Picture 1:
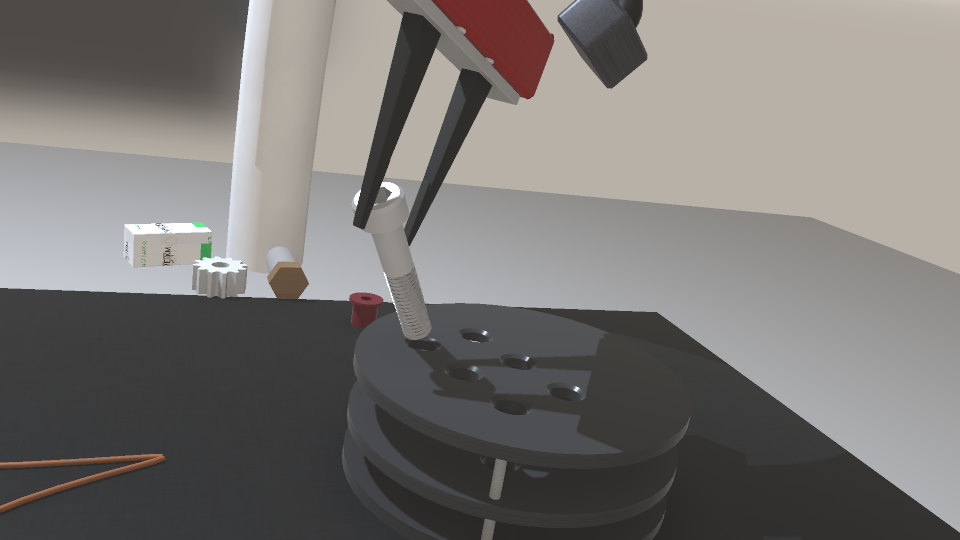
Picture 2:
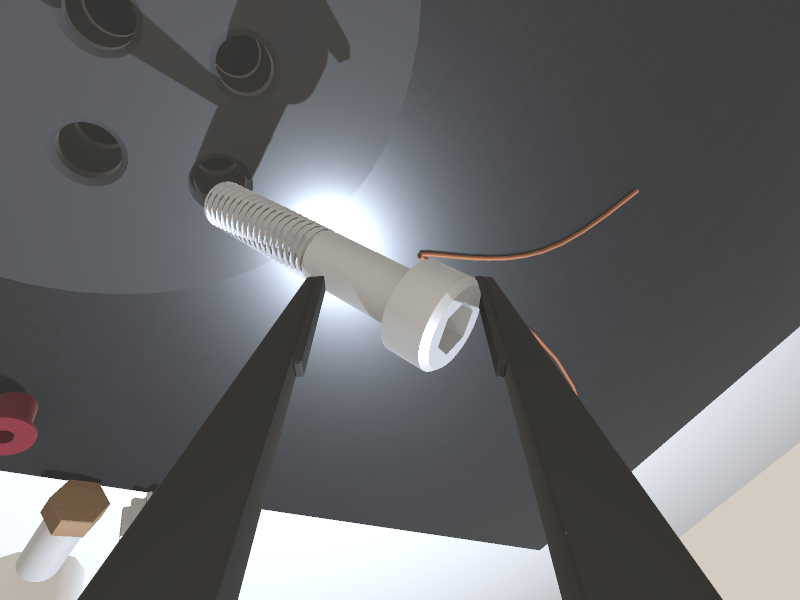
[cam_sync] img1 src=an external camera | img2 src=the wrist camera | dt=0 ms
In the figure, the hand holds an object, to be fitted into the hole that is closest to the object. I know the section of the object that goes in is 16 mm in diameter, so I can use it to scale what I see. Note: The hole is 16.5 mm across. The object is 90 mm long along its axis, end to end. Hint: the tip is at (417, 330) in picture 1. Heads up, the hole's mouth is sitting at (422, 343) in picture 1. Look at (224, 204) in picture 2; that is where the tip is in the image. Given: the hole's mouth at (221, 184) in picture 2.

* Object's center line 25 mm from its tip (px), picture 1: (407, 296)
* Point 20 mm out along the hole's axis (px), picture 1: (427, 308)
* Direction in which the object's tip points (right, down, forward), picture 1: [0.15, 0.74, 0.66]
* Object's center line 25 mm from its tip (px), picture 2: (274, 231)
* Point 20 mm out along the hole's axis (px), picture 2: (225, 208)
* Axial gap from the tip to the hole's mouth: 6.2 mm
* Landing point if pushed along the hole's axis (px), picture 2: (223, 197)
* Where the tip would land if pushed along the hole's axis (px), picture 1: (416, 340)

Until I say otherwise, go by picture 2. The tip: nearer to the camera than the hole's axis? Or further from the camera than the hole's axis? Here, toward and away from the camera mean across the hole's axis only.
Further

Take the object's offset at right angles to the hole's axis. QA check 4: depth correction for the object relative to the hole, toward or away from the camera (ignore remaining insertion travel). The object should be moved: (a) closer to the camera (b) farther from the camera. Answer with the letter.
a

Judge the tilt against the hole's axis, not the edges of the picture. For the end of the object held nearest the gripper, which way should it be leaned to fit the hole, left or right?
left

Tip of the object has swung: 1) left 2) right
1

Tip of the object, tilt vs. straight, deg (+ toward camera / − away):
2°

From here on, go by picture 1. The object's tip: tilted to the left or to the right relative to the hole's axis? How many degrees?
18 degrees right

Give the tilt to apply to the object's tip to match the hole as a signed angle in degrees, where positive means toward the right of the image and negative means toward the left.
-18°
